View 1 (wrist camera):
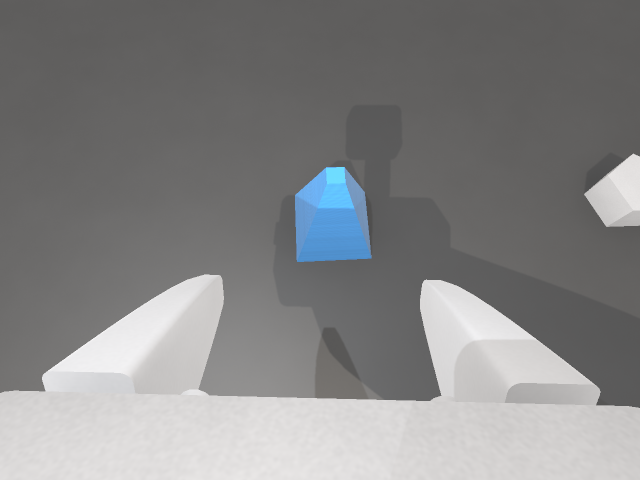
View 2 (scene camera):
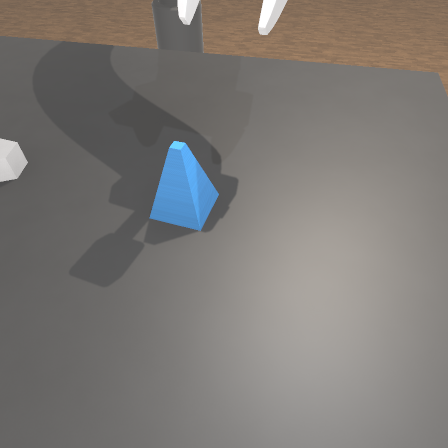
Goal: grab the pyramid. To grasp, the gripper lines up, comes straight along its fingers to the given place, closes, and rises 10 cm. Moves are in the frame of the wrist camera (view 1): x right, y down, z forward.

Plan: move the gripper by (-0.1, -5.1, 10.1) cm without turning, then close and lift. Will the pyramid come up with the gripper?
Yes.

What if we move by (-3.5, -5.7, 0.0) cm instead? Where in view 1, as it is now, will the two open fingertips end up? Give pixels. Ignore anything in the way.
(100, 89) and (297, 92)

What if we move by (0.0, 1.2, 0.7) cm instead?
(228, 324) and (414, 328)

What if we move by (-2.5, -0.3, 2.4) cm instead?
(168, 272) and (331, 276)

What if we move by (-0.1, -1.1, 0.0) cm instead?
(218, 248) and (415, 252)

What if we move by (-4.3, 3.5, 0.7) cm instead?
(85, 403) and (271, 408)

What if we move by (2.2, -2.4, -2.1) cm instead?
(295, 198) and (536, 203)

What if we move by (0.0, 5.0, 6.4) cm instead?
(257, 383) and (384, 386)

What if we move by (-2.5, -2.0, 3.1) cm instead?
(174, 223) and (330, 226)
